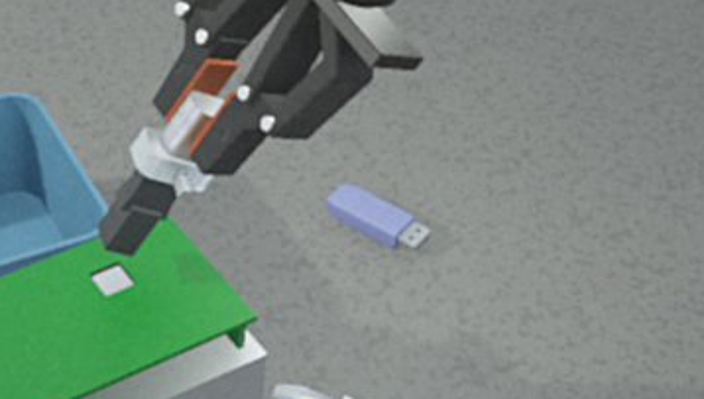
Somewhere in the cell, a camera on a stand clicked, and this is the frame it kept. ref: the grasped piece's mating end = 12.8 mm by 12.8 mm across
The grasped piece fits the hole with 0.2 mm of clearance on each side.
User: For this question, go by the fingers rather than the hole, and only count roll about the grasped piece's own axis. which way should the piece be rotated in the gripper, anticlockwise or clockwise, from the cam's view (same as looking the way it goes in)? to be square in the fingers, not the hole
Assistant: anticlockwise
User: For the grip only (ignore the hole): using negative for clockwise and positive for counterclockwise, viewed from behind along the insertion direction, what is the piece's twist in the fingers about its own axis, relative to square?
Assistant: -18°
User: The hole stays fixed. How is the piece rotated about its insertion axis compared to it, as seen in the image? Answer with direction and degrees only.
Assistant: clockwise 18 degrees
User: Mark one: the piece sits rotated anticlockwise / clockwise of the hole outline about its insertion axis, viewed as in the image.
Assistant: clockwise
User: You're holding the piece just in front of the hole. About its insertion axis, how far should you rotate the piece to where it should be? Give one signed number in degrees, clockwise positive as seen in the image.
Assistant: -18°
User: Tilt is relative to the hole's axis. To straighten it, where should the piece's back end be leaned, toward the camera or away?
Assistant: It should be leaned toward the camera.
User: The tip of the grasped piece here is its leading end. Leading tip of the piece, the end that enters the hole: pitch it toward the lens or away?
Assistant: Away
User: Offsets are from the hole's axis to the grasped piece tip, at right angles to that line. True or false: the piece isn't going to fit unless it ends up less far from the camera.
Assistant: True
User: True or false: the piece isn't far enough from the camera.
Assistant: False
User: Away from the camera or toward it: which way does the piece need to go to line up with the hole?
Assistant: toward
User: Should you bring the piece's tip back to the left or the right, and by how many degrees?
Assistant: The right, 29°
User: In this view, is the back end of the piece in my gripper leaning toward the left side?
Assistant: No
